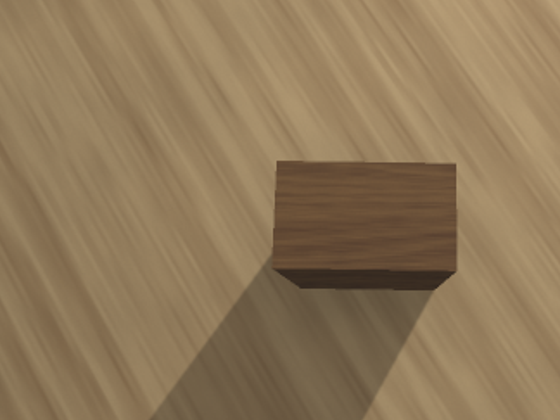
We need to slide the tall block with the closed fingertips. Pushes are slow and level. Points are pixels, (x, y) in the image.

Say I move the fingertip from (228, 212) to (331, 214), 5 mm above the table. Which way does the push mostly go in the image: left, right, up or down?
right

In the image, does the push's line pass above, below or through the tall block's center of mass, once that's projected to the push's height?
Above it

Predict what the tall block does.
It slides, and turns clockwise by about 20° (seen from above).
